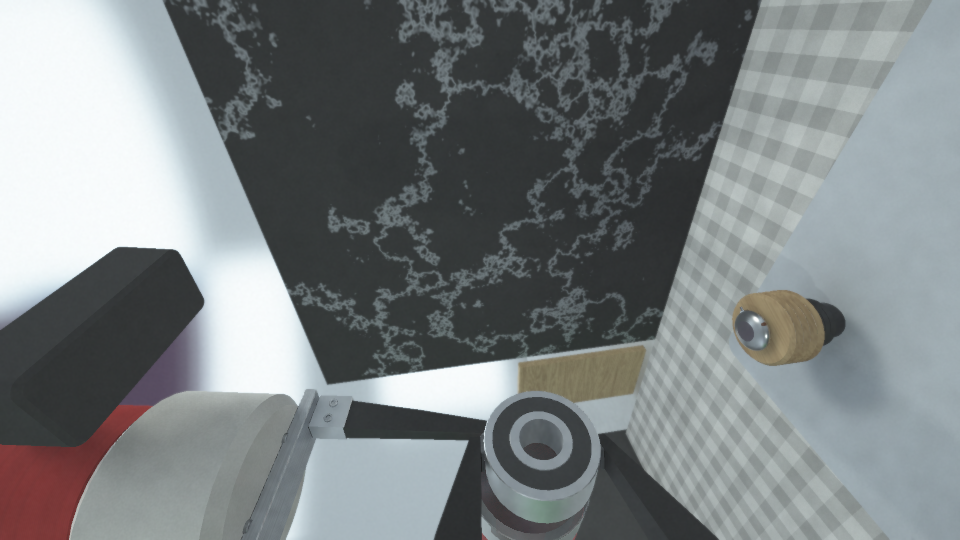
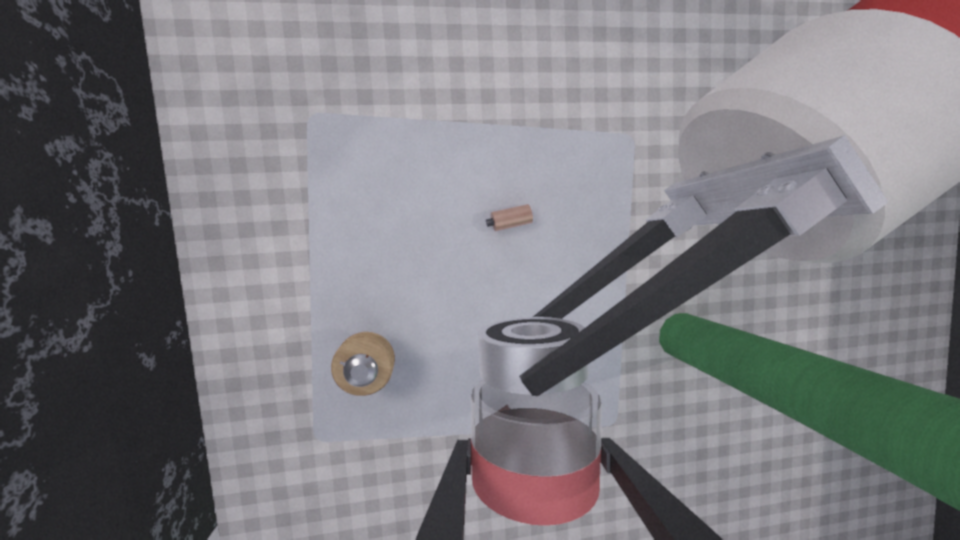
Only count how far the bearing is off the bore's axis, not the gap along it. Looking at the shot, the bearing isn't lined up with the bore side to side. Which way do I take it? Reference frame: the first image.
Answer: Left
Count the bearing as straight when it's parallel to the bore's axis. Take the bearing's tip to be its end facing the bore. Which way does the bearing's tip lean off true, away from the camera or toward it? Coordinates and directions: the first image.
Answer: Toward
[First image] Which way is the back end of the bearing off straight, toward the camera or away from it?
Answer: Away from the camera, by 2.3°.
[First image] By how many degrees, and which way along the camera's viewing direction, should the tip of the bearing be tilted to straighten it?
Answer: 2.3° away from the camera
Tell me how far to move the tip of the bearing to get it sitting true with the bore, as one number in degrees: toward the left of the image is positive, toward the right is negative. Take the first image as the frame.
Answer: 2.3°
